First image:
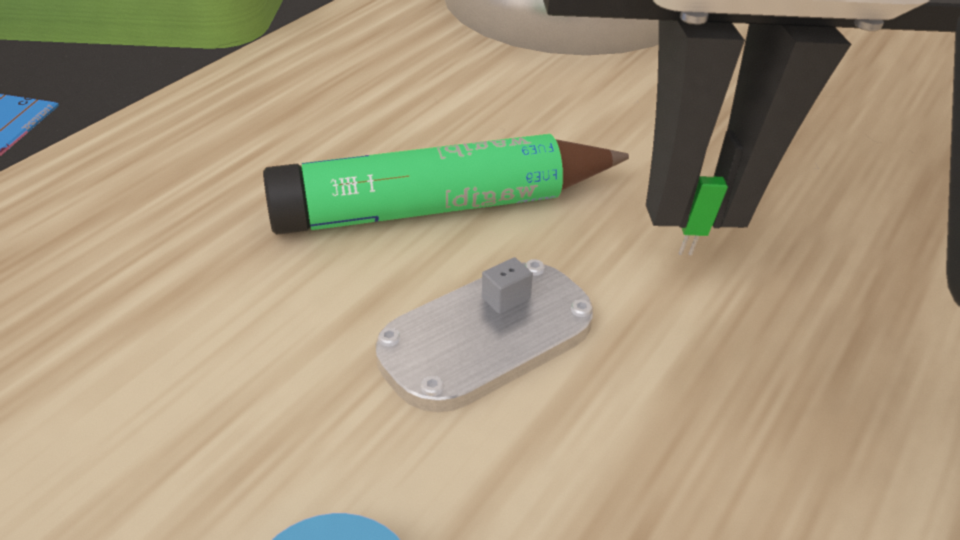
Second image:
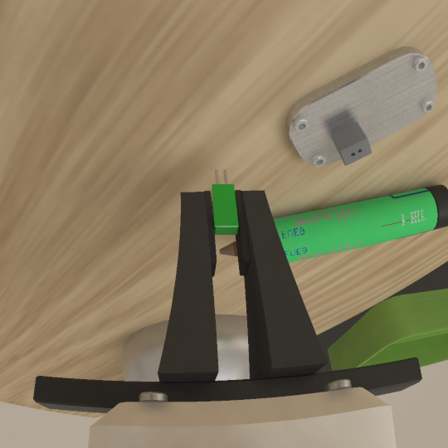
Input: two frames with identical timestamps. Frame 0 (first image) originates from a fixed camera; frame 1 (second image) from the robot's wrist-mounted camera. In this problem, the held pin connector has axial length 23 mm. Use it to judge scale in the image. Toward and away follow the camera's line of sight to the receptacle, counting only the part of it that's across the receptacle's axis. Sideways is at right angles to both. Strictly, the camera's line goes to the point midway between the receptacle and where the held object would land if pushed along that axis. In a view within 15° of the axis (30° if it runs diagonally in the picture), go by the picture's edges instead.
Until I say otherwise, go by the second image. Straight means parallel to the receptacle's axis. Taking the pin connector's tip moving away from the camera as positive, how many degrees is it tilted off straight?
5°
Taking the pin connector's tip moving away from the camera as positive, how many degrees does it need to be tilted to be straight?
-5°
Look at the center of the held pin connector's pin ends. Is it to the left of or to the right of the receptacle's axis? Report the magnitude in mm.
41.0 mm left
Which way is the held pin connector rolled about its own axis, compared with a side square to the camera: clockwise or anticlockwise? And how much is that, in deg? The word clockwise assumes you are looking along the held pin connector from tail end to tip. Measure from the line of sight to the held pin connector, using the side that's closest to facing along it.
Can't tell exactly from this view: probably between 12 deg clockwise and 19 deg anticlockwise. I'd look again from closer, or from another side.
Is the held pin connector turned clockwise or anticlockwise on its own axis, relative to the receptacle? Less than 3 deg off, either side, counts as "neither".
Clockwise
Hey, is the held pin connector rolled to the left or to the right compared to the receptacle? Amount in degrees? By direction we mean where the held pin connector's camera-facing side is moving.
32 deg right
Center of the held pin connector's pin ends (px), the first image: [685, 253]
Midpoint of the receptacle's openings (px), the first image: [507, 271]
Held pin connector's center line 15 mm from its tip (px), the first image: [702, 207]
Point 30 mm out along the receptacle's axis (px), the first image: [513, 169]
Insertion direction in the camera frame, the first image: [-0.02, 0.75, 0.66]
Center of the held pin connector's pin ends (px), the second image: [220, 170]
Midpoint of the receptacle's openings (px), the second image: [356, 153]
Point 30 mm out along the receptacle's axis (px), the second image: [394, 229]
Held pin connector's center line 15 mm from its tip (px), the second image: [224, 207]
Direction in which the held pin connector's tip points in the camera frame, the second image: [0.08, -0.72, 0.69]
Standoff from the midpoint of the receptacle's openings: 1.4 mm
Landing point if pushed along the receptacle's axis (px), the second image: [220, 167]
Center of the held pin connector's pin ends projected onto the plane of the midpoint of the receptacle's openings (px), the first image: [684, 258]
